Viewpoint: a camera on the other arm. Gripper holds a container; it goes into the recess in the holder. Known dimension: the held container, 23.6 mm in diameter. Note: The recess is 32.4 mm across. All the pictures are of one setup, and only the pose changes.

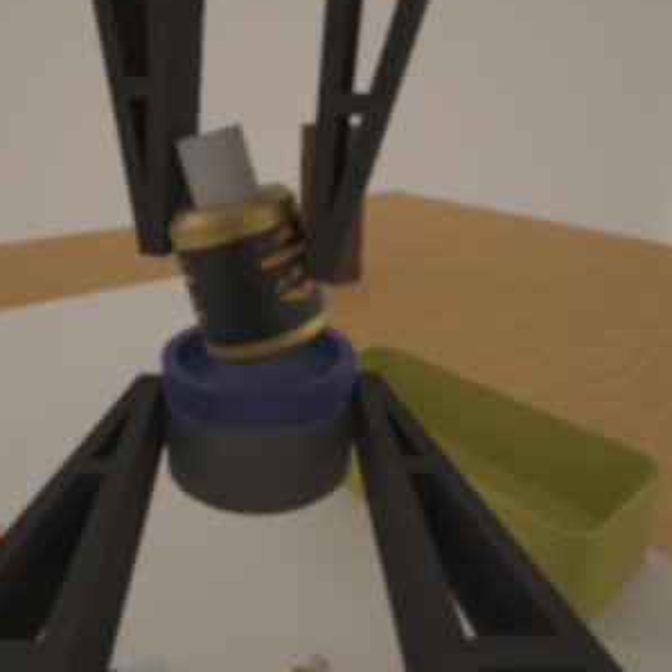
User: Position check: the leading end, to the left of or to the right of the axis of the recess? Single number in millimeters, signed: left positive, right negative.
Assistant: -2.3
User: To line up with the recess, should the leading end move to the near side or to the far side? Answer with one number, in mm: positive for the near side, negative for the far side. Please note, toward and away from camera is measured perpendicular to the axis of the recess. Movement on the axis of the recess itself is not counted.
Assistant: -4.4
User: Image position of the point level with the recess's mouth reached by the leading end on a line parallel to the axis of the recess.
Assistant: (270, 358)

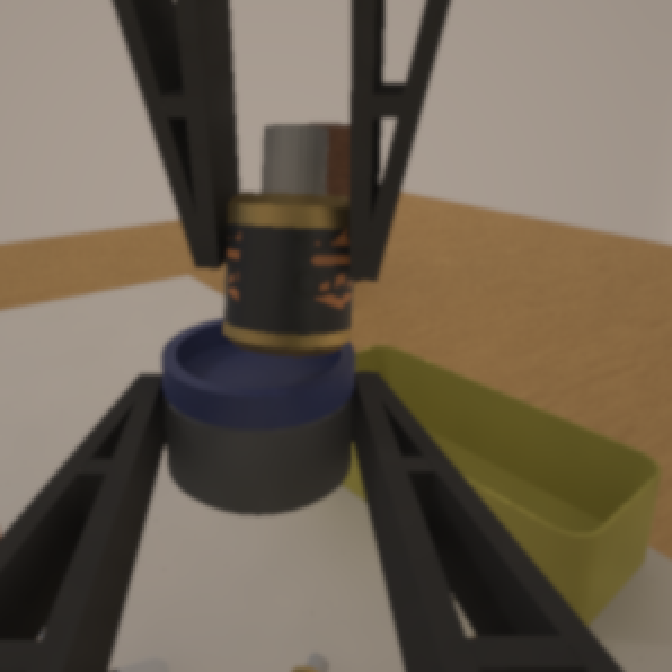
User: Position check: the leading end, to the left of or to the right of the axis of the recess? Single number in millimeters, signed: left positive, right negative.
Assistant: -5.3
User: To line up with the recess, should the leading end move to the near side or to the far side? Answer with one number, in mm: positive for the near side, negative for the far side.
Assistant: -5.5
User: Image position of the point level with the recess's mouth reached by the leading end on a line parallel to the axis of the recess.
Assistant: (286, 361)

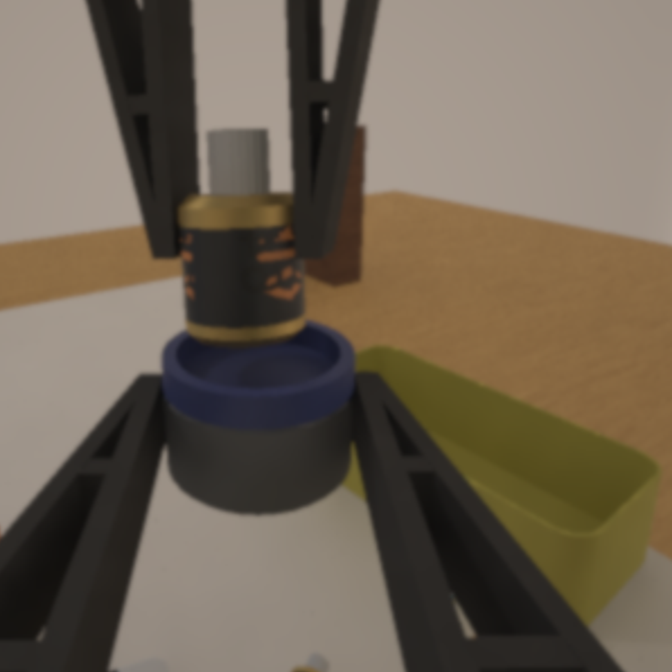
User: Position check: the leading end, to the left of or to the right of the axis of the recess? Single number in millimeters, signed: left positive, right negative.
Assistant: 2.4
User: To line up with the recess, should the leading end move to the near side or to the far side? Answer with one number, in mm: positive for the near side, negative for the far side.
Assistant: 1.7
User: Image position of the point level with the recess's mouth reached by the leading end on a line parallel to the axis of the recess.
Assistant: (246, 345)

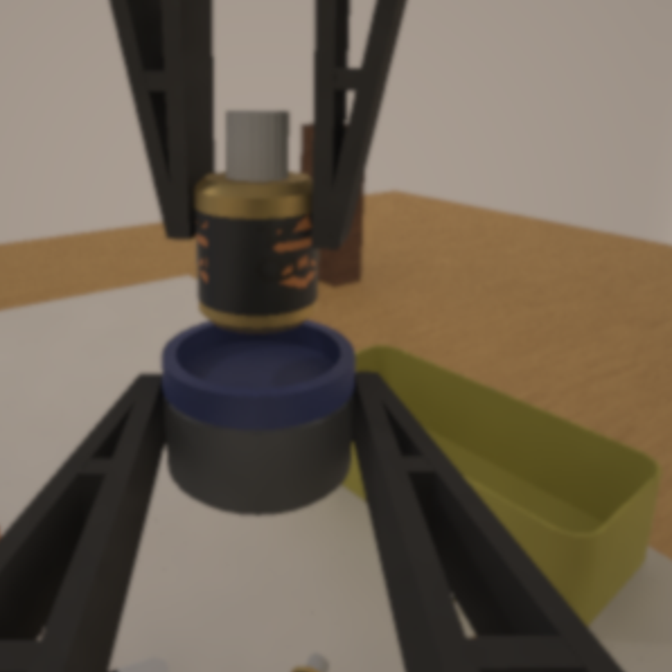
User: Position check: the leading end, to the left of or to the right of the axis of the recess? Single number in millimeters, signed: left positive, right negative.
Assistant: 0.0
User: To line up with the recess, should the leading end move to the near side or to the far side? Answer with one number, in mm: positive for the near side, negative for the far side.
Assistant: 3.6
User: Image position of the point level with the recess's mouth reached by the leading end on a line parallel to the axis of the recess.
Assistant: (258, 341)

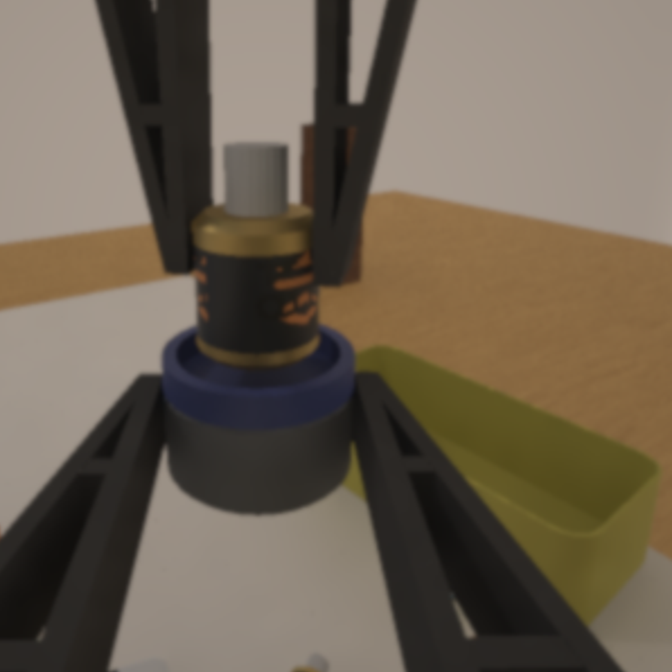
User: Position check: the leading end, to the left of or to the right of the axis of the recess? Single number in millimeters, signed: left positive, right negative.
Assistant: 0.0
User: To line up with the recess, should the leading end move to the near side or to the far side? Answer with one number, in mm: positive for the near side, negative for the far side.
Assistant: 0.0
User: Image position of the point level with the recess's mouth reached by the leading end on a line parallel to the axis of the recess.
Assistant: (258, 349)

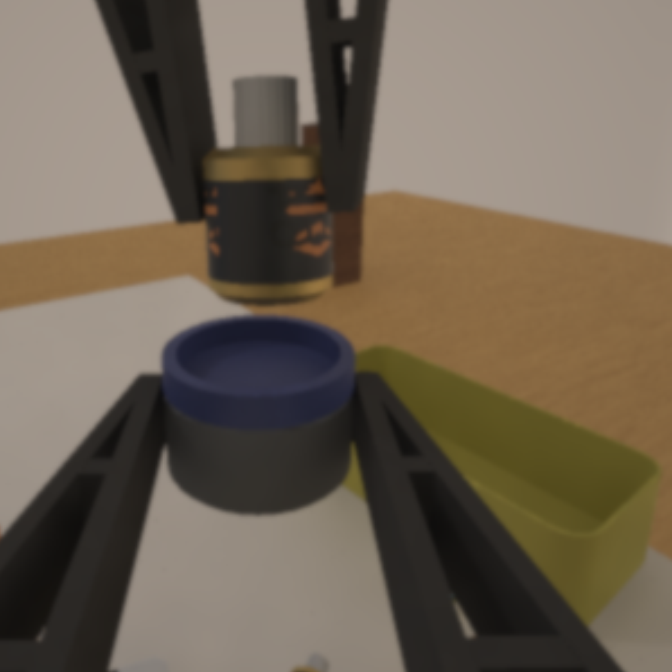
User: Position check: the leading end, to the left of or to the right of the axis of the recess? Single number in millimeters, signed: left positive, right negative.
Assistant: -2.6
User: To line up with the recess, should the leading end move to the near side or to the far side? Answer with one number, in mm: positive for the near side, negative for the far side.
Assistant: -0.6
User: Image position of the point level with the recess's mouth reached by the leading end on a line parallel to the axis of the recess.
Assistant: (271, 350)
